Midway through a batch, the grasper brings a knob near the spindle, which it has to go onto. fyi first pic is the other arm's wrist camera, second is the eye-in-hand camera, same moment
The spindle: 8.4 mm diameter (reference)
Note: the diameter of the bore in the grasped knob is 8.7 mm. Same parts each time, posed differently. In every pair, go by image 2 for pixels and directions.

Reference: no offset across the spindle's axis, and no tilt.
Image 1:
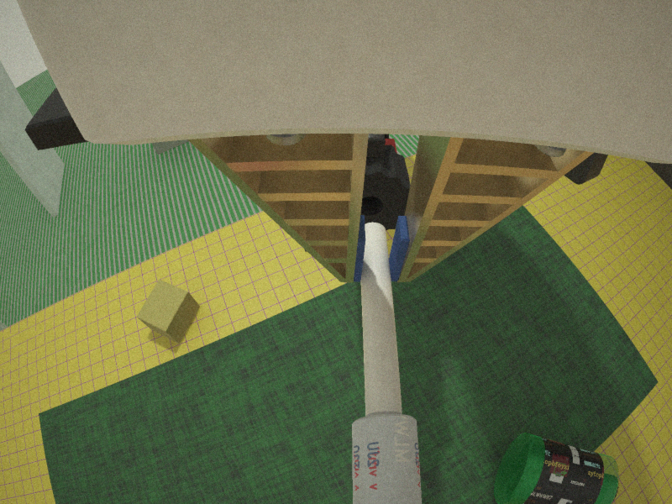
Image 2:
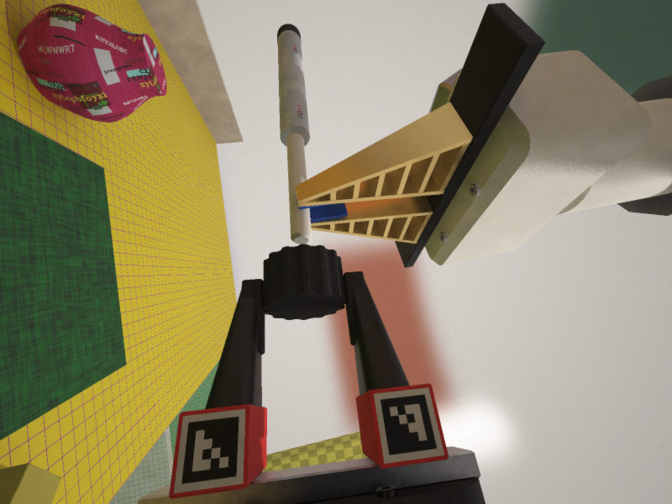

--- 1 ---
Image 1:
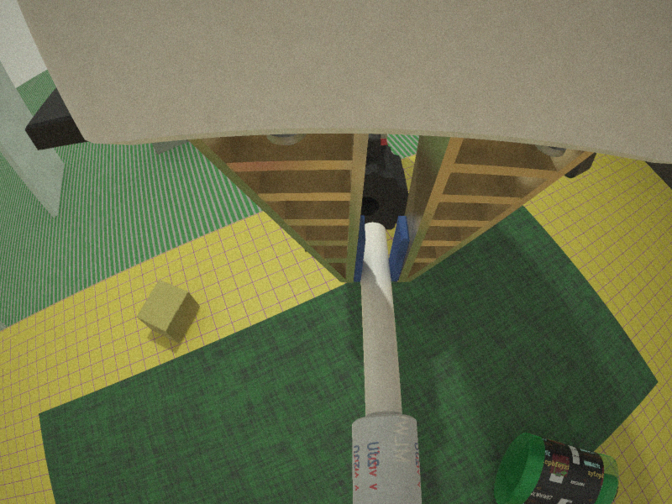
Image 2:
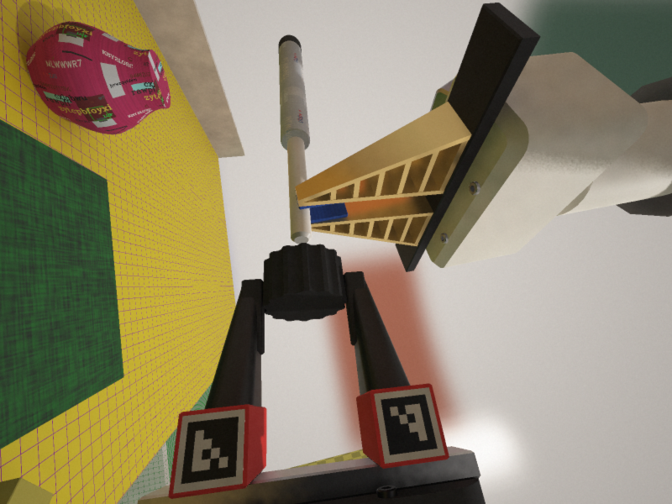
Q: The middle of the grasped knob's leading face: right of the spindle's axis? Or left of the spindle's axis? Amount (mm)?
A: 0.0 mm

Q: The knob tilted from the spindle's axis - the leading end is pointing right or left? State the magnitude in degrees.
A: 0.0°

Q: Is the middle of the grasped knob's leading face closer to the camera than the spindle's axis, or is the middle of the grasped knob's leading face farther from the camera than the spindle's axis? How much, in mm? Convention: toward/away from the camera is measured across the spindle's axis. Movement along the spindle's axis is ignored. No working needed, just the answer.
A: Farther, 1.3 mm
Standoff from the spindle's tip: 9.9 mm

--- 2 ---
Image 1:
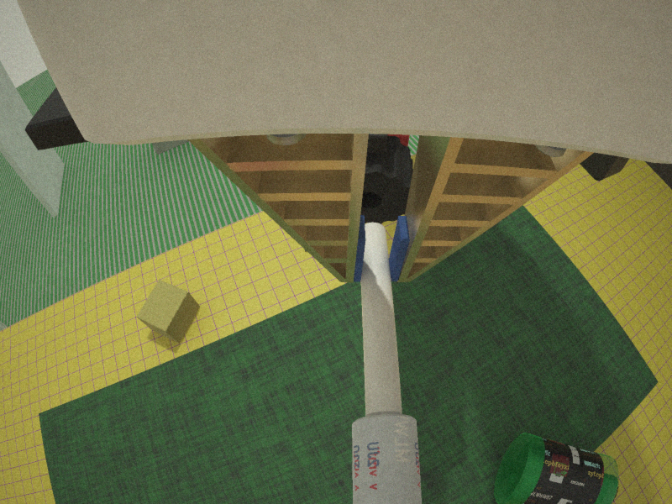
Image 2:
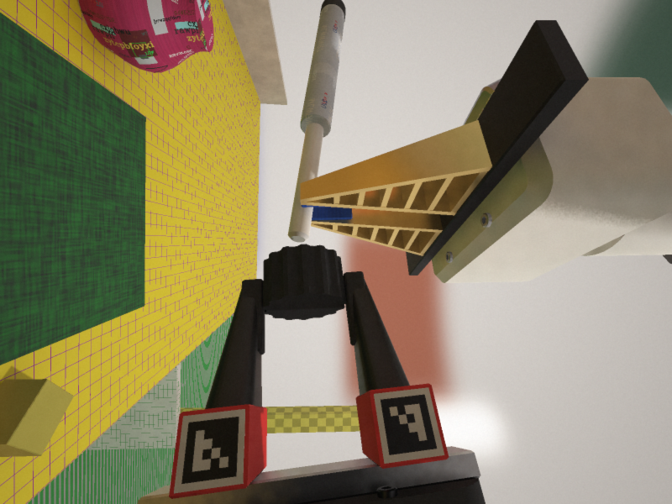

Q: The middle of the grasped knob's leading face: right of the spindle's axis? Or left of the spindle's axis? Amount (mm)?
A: Right, 3.2 mm

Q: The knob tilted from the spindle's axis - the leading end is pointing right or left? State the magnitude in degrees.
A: Left, 10.2°

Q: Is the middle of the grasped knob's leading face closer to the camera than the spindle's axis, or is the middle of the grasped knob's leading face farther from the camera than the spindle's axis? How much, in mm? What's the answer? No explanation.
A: Farther, 0.3 mm
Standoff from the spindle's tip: 9.6 mm

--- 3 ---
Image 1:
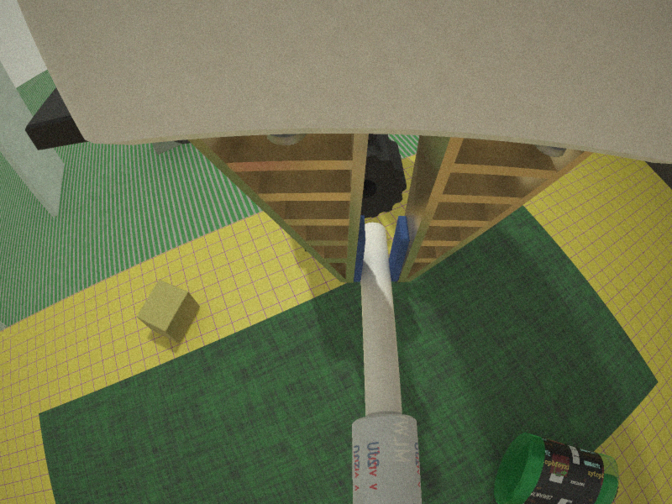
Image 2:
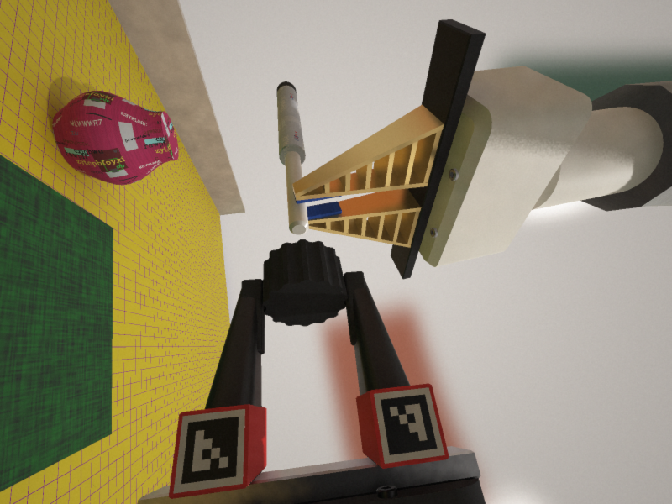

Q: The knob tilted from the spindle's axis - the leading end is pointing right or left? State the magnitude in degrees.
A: 0.0°

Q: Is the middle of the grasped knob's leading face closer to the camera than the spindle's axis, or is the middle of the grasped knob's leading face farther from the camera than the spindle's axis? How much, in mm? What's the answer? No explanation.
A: Farther, 1.4 mm
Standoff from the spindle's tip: 18.8 mm
